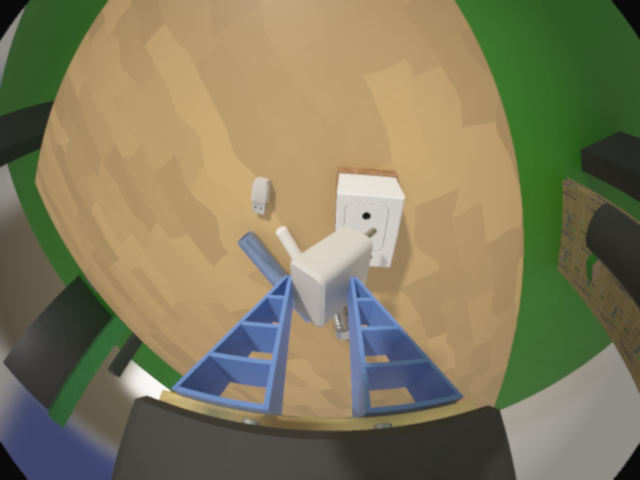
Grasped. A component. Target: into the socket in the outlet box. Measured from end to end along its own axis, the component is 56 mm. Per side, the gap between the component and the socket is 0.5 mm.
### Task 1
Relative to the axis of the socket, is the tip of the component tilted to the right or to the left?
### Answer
right
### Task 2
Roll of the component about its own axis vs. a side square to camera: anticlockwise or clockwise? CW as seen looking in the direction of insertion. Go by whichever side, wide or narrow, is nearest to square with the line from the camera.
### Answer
anticlockwise
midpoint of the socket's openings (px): (365, 228)
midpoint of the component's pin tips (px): (372, 243)
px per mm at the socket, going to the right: 1.5
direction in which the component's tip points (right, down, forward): [0.67, -0.43, 0.60]
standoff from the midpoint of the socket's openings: 19.9 mm
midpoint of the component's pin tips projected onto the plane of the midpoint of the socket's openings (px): (370, 226)
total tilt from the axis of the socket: 35°
